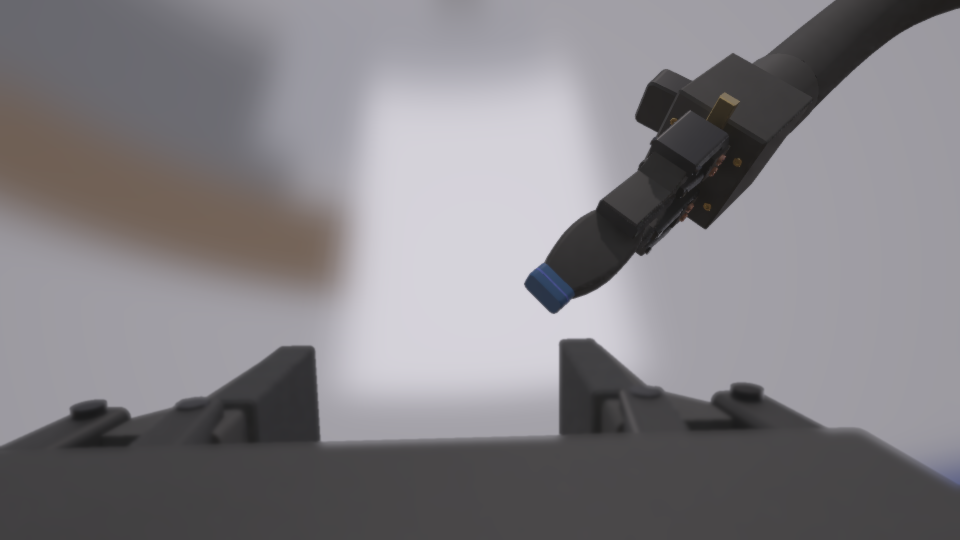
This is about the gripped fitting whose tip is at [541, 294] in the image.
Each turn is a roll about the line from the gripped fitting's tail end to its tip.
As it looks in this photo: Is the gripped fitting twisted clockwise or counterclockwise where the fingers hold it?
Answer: Clockwise
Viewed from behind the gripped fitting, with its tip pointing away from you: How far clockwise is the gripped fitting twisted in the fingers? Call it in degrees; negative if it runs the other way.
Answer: -8.5
